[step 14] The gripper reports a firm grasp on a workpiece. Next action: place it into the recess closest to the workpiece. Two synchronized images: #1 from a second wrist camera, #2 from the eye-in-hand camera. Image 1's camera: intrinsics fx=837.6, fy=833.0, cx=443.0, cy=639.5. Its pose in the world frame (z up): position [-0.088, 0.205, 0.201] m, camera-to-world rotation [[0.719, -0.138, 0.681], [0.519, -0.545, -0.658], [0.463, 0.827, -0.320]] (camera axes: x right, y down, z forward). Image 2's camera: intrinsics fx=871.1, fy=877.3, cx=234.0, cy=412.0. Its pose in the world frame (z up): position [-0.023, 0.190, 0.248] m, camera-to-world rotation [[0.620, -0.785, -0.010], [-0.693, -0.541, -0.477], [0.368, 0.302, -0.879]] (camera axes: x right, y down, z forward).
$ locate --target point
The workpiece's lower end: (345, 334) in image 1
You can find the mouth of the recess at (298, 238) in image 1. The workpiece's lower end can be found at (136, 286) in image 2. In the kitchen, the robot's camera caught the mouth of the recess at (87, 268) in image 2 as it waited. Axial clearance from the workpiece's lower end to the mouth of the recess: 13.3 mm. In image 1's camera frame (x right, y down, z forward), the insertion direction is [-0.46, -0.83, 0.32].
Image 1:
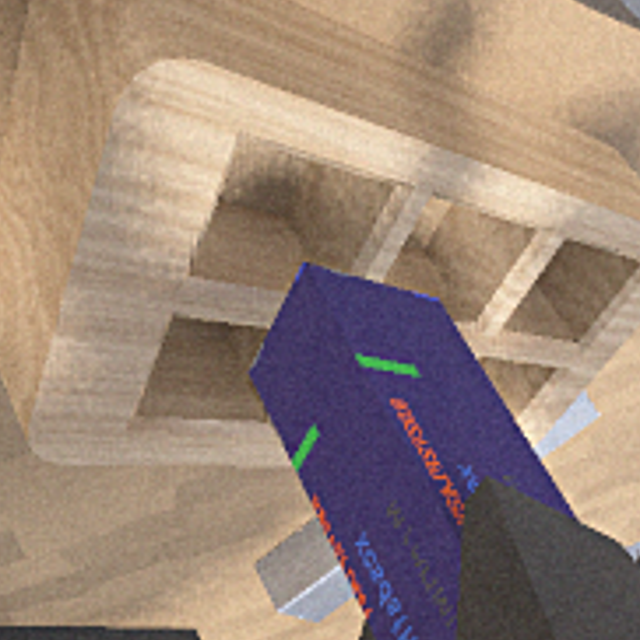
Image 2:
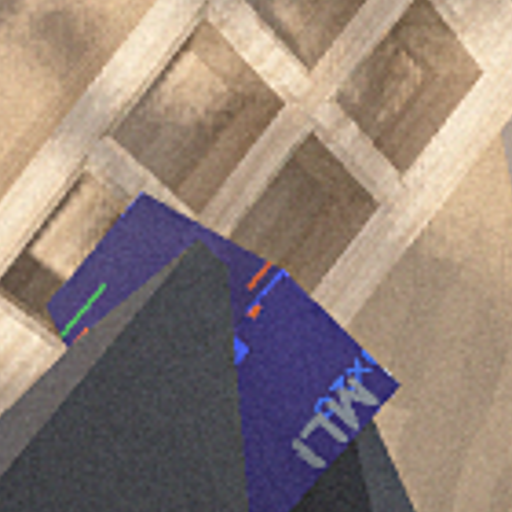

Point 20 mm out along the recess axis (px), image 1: (366, 349)
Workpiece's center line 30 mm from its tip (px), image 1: (445, 515)
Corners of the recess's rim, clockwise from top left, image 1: (246, 147), (401, 193), (338, 308), (192, 284)
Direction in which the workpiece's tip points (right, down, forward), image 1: [-0.42, -0.82, 0.38]
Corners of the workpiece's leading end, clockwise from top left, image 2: (141, 191), (223, 267), (131, 374), (45, 305)
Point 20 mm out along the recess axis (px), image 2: (120, 292)
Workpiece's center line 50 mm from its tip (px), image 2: (253, 405)
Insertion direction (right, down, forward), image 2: [-0.37, -0.30, 0.88]
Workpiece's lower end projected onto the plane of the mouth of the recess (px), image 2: (113, 271)
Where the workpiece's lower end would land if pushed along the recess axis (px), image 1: (302, 263)

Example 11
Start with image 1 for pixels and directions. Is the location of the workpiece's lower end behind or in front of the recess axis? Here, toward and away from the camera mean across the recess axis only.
Behind

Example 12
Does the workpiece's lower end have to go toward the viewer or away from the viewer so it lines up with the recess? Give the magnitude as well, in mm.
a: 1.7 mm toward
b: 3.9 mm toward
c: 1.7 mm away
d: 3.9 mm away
b

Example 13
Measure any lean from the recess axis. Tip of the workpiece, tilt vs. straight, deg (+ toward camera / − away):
-4°

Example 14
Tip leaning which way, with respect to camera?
Away from the camera.

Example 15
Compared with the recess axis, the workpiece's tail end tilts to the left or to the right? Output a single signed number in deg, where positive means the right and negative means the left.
-2

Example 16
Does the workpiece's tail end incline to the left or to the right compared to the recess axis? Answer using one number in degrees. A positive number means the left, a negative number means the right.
2

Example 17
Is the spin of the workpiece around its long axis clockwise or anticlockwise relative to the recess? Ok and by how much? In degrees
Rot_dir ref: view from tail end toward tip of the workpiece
Clockwise, 1°

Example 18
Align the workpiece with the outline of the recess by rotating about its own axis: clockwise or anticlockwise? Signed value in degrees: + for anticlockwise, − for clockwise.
1
